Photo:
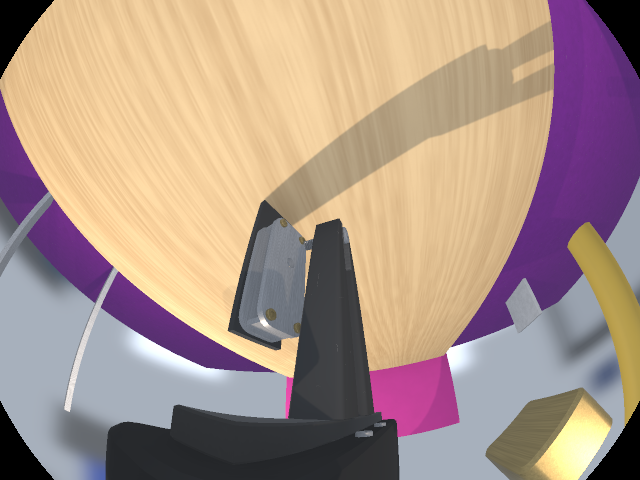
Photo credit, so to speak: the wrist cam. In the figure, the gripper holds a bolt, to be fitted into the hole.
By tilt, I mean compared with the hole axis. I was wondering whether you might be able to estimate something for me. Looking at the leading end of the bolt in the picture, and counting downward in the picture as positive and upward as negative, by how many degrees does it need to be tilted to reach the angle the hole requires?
+11°
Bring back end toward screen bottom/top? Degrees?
Toward screen top, 11°
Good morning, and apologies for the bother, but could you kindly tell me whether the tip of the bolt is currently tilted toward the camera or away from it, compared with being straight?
Toward
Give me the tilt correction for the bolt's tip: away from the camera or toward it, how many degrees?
Away from the camera, 8°
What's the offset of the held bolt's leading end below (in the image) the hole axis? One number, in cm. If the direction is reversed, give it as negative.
-0.52
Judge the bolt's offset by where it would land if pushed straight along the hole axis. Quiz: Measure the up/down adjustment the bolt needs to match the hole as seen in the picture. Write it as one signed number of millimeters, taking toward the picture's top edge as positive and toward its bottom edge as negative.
-5.2 mm
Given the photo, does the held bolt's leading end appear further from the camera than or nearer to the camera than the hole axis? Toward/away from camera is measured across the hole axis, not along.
further
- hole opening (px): (290, 263)
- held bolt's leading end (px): (305, 245)
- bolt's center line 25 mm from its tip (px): (346, 234)
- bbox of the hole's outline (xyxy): [287, 257, 294, 268]
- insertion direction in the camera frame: [-0.82, 0.41, 0.40]
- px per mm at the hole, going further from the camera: 0.9
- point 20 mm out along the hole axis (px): (318, 249)
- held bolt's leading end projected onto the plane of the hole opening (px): (290, 253)
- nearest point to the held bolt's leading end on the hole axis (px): (306, 255)
